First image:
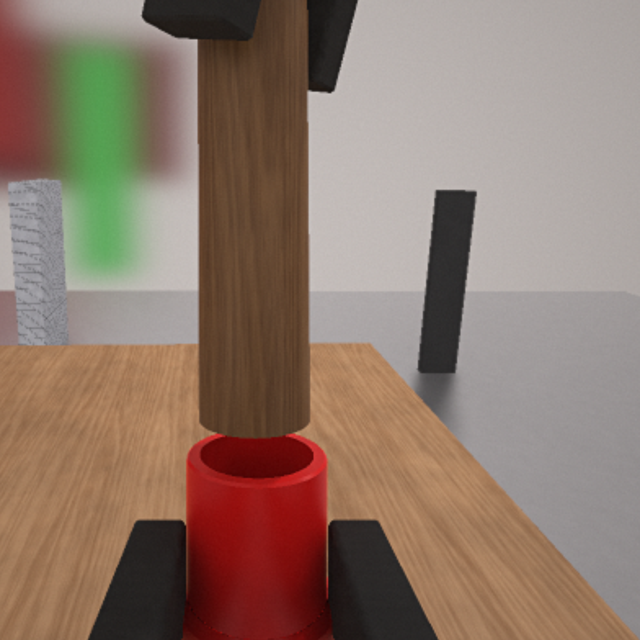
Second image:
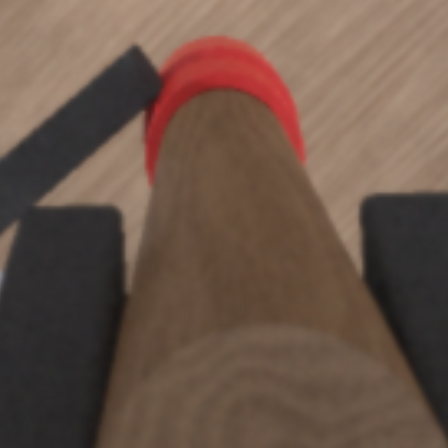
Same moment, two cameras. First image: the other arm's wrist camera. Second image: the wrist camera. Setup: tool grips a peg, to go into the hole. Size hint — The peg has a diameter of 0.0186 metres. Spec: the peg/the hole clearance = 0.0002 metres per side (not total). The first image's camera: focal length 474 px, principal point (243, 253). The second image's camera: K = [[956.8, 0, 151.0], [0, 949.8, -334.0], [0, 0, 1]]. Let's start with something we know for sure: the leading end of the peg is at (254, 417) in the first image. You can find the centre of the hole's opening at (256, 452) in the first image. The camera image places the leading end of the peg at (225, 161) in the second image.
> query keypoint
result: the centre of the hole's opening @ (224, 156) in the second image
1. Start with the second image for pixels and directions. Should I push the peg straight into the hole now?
Yes. It's lined up and straight, so slide it straight in.
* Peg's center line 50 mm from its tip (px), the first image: (252, 120)
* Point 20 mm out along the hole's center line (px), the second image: (229, 188)
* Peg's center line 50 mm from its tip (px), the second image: (240, 272)
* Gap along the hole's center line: 5.7 mm
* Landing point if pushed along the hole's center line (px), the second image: (224, 153)
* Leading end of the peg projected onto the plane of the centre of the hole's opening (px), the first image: (254, 452)
